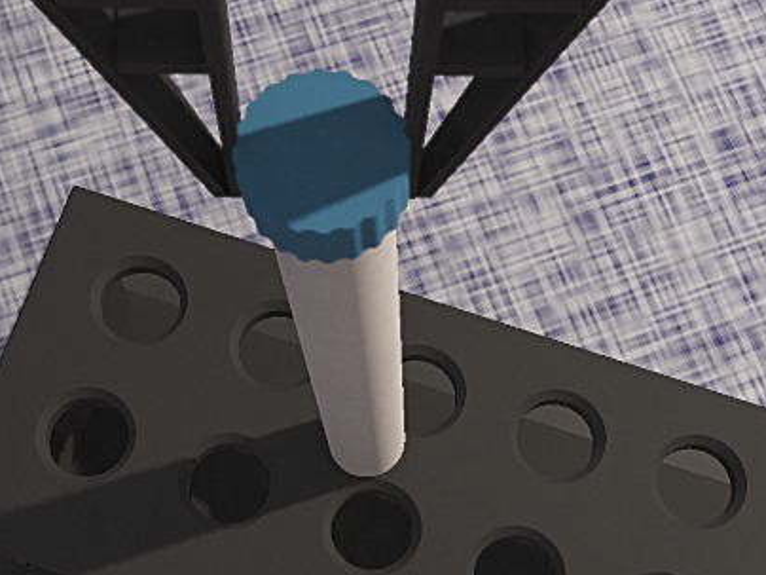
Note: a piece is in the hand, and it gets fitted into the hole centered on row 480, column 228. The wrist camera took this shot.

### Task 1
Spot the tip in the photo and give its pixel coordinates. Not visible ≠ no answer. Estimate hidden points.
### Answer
(366, 441)
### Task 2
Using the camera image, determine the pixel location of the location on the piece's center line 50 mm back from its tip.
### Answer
(352, 349)
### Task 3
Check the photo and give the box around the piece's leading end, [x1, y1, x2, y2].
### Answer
[333, 408, 400, 474]
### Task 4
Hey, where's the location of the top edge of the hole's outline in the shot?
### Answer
(229, 440)
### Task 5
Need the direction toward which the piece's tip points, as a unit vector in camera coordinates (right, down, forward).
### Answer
[0.01, 0.21, 0.98]
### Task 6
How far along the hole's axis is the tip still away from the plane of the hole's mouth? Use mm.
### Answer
Hard to tell from nearly end-on: about 0 to 15 mm. A look from the side would settle it.
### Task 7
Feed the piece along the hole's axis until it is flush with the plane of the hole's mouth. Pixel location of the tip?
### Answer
(366, 442)
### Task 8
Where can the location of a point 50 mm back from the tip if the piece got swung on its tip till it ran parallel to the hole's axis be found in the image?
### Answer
(377, 343)
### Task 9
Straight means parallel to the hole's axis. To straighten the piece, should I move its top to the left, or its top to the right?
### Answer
Top to the right
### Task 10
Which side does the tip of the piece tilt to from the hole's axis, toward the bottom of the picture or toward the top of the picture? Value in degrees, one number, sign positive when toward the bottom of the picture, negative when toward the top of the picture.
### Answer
-1
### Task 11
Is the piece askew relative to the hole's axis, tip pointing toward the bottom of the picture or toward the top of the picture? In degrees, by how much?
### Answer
up, 1°
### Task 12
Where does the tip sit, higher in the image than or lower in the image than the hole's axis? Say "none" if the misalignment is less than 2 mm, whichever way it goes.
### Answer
higher
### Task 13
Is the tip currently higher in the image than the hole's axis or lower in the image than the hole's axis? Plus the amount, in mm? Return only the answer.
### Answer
higher, 7 mm
